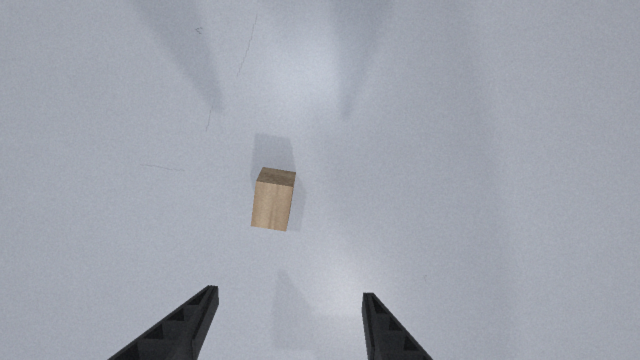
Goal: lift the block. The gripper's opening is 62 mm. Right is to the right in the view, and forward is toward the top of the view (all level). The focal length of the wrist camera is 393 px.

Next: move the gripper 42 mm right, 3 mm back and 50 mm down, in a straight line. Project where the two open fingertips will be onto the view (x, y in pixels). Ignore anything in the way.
[317, 244] and [429, 250]

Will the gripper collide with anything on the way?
No

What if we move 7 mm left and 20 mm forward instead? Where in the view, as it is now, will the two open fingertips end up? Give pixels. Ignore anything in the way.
[197, 254] and [346, 261]

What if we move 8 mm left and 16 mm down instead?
[211, 274] and [343, 280]

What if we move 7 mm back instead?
[220, 307] and [361, 313]

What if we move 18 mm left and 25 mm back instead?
[184, 341] and [320, 347]

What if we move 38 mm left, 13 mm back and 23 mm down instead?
[157, 288] and [280, 294]

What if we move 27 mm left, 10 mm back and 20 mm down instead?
[175, 286] and [302, 292]

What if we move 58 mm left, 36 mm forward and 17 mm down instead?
[92, 201] and [231, 207]

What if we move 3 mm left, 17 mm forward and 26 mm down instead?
[224, 231] and [353, 237]
